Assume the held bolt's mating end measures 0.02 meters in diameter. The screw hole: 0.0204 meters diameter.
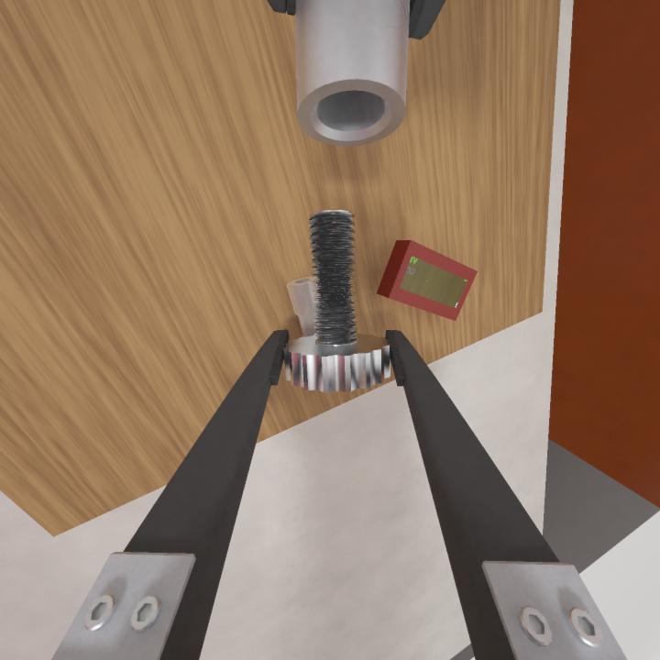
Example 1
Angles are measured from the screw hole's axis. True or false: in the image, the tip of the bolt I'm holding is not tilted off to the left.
False

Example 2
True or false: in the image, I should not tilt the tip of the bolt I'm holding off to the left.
True

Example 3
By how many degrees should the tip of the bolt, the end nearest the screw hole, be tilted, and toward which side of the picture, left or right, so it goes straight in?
2° to the right

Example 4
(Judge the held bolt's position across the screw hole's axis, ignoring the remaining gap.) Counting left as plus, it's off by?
7 mm

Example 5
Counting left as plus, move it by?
-7 mm

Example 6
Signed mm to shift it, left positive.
-7 mm

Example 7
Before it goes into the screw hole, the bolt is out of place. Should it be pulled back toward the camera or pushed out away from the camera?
Pulled back

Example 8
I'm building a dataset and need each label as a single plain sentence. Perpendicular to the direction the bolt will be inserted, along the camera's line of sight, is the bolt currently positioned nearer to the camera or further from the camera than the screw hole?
It is positioned further from the camera.

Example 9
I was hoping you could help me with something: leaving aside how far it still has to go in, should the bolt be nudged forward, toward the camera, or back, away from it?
forward
